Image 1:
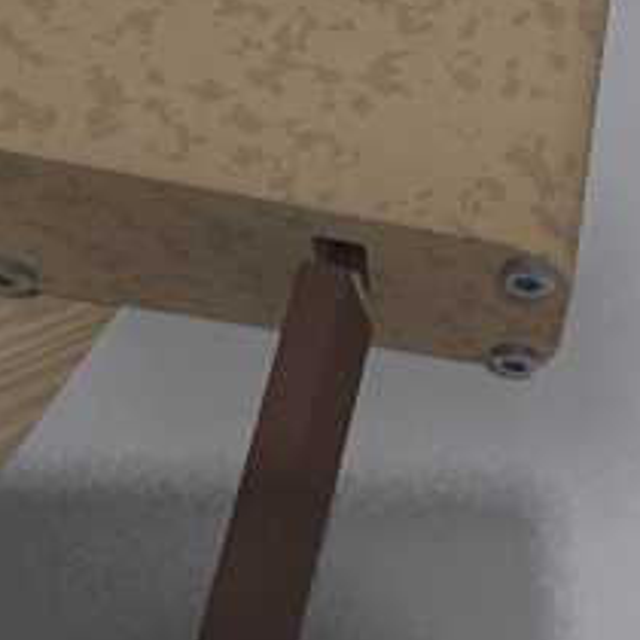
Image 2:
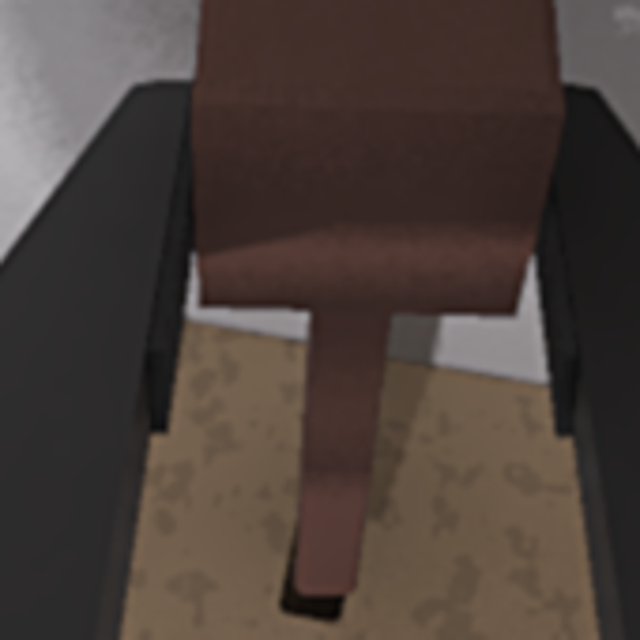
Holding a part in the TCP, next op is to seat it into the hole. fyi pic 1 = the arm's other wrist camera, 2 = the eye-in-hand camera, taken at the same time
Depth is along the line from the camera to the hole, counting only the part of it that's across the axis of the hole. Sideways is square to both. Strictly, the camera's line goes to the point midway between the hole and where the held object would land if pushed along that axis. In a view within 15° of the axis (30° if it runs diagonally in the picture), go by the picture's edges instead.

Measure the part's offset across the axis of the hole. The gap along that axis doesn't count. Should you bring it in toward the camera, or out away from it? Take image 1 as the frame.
In toward the camera
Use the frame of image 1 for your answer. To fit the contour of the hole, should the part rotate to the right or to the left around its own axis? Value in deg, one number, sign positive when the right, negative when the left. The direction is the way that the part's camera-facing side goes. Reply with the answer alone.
+10
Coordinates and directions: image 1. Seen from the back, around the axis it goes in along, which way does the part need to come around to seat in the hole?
Clockwise
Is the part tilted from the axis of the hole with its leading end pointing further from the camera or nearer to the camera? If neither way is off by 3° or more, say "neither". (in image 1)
neither
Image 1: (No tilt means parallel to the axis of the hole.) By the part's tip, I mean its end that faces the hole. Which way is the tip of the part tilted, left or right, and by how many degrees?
Right, 2 degrees
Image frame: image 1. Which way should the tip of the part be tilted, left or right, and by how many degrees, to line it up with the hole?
Left, 2 degrees
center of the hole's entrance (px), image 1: (341, 273)
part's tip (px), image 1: (338, 296)
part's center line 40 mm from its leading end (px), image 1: (259, 605)
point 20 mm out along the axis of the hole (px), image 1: (311, 421)
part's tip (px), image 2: (327, 511)
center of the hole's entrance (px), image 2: (325, 535)
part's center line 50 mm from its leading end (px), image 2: (352, 250)
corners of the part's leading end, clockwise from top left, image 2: (300, 432), (358, 433), (356, 596), (295, 595)
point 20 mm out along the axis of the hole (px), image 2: (325, 440)
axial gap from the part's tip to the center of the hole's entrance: 2.6 mm
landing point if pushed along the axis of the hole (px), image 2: (327, 523)
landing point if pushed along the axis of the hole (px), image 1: (342, 277)
